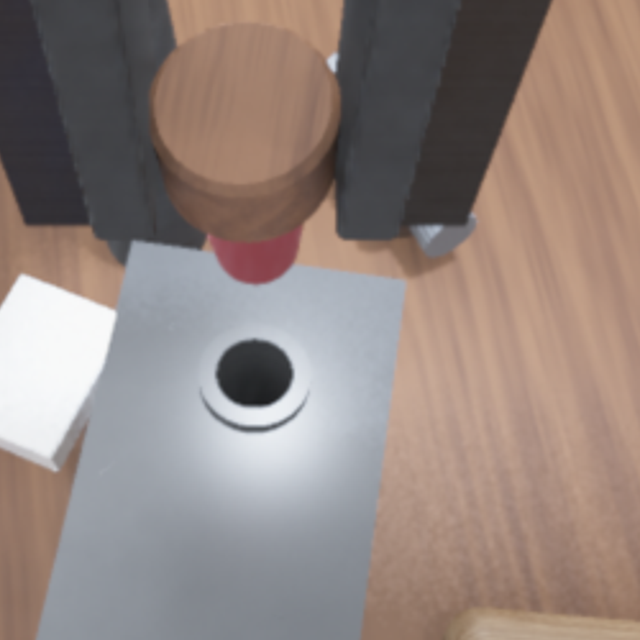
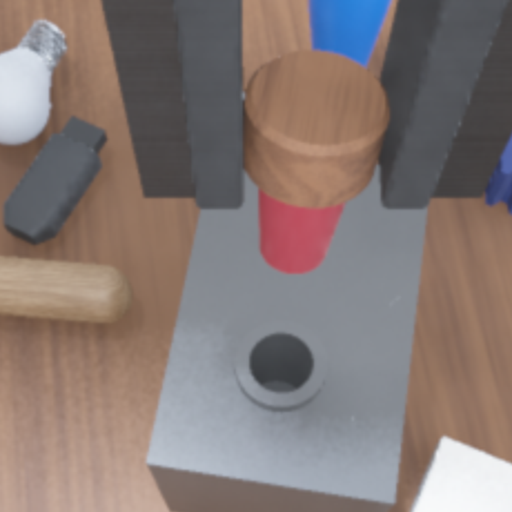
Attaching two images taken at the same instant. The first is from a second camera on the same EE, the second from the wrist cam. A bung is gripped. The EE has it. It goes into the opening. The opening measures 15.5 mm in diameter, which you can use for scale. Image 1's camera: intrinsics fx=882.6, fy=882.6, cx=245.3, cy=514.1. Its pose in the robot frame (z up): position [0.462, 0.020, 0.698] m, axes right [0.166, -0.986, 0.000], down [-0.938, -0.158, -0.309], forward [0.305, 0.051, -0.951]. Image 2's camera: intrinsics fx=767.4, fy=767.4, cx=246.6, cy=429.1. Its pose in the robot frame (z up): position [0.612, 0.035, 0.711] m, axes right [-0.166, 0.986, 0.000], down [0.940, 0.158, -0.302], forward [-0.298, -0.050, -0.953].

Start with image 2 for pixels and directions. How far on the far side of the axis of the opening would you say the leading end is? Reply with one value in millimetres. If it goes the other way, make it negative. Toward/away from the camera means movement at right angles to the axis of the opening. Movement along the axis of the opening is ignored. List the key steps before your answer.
Image 2: leading end at (292, 246), opening at (281, 362)
Image 1: leading end at (256, 245), opening at (254, 373)
Let g be the gap along the axis, d the offset away from image 2's camera, and s the offset to the right in image 2
s ≈ -0.2 mm
In image 2 it looks 21.0 mm out along the axis: 0.39 g + 0.92 d = 21.0
In image 1 it looks 18.3 mm out along the axis: 0.46 g - 0.89 d + 0.08 s = 18.3
Solving: g = 46.1 mm, d = 3.3 mm
Final answer: +3.3
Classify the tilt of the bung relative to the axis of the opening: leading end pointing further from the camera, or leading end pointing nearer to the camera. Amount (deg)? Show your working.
Leading end at (292, 246)
30 mm back along its center line: (315, 113)
If it were straight, that would be at (304, 136)
The difference has a component of 26.2 px further from the camera
At about 5.74 px/mm, that's 26.2 / 5.74 = 4.6 mm
Its back end leans asin(4.6 / 30) = 9° that way, so its leading end points nearer to the camera
Final answer: nearer, 9°
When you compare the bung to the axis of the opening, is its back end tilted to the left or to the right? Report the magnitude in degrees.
right, 2°
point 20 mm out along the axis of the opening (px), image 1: (255, 320)
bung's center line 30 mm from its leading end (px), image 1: (244, 119)
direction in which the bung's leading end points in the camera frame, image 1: [0.06, 0.17, 0.98]
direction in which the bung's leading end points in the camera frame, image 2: [-0.06, 0.44, 0.90]
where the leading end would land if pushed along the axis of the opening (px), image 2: (281, 349)
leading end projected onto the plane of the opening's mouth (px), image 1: (253, 388)
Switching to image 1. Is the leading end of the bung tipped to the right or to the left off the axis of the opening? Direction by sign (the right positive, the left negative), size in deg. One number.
+3
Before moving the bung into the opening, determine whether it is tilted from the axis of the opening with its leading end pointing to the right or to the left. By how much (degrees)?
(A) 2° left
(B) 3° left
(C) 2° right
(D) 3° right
D
